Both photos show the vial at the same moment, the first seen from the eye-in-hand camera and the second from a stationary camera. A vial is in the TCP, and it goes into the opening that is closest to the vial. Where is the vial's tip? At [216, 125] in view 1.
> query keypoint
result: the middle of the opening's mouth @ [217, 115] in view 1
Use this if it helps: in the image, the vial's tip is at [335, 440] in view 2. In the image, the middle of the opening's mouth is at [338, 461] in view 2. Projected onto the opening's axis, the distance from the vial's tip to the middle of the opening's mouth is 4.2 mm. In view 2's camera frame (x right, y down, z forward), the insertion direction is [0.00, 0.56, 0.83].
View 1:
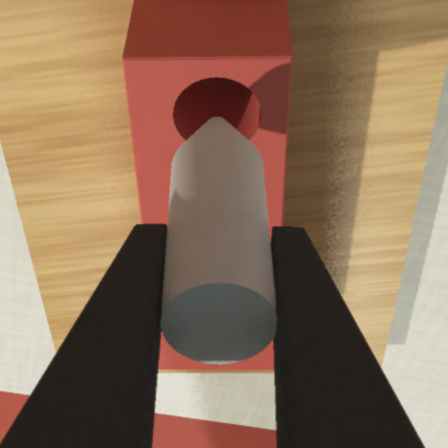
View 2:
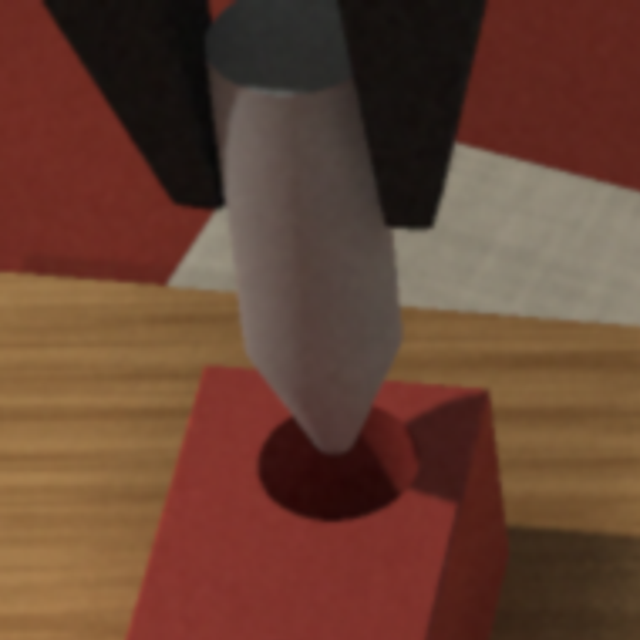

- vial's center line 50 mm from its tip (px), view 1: [218, 260]
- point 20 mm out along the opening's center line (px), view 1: [215, 165]
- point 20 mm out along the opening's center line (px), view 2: [321, 357]
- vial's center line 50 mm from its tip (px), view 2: [302, 152]
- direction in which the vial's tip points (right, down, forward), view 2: [-0.03, 0.60, 0.80]
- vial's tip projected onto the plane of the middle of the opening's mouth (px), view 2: [338, 461]
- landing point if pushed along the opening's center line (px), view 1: [217, 116]

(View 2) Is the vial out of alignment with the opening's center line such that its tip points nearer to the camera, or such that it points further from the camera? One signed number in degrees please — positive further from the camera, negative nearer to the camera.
-3

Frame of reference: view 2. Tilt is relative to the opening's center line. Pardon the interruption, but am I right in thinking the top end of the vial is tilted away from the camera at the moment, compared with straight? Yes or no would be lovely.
Yes

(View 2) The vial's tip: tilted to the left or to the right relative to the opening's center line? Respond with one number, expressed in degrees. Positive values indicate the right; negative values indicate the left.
-2

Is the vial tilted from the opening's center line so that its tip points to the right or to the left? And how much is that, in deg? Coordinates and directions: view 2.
left, 2 degrees
